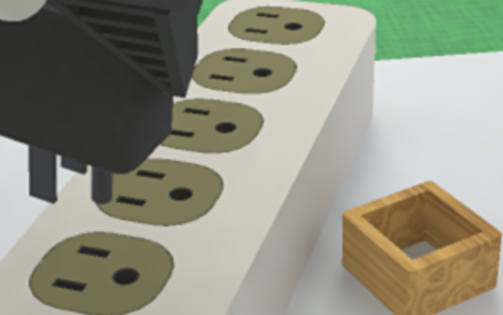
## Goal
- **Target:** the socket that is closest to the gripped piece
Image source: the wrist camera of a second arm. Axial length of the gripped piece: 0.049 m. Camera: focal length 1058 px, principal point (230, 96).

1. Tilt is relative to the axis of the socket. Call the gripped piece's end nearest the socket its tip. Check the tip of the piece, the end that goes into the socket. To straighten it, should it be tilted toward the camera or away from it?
Toward the camera
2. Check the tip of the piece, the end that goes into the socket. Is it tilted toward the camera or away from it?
Away from it
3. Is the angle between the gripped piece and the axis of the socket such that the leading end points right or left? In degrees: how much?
6° left
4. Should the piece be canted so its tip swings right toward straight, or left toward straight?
Right
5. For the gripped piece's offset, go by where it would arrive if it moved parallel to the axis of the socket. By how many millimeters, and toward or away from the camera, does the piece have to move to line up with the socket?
4.7 mm toward the camera.
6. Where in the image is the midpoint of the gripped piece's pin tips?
(78, 191)
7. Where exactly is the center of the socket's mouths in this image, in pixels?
(102, 271)
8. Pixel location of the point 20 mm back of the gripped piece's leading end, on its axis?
(78, 115)
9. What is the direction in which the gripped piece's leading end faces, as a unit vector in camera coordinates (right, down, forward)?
[-0.08, 0.85, 0.51]
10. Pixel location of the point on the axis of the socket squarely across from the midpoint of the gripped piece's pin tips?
(93, 201)
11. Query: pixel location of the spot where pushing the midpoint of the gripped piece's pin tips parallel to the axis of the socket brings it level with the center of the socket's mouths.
(87, 261)
